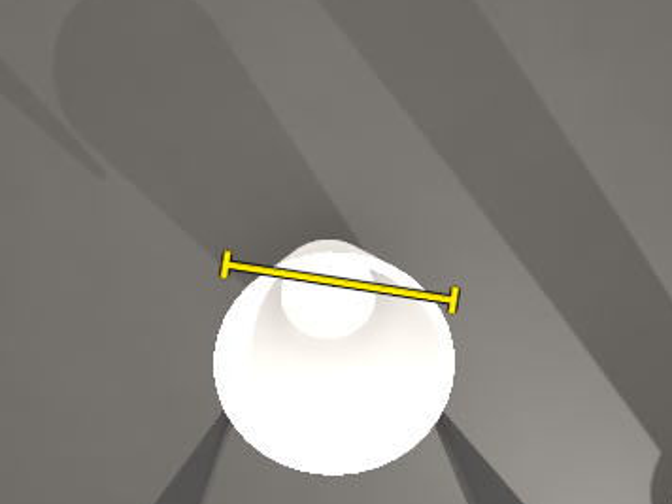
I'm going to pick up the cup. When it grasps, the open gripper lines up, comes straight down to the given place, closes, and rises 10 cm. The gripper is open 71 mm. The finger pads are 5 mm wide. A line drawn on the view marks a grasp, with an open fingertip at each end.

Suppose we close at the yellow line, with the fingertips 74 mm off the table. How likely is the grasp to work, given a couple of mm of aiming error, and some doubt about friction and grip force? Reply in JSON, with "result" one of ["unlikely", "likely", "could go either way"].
{"result": "unlikely"}
